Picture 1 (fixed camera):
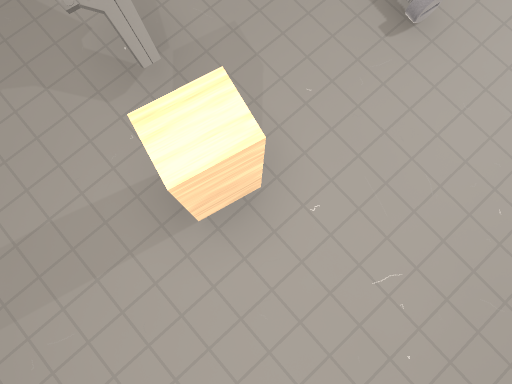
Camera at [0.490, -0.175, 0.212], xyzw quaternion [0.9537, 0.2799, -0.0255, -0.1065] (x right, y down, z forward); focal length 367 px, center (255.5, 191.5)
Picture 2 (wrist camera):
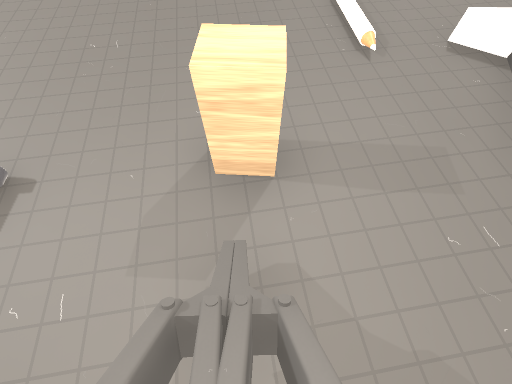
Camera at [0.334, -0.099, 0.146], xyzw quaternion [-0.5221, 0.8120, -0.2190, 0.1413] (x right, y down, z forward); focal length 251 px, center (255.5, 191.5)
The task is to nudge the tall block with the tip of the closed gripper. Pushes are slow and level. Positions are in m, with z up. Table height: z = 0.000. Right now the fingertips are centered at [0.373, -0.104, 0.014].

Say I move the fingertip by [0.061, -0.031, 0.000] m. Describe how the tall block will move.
It slides along with almost no turn.
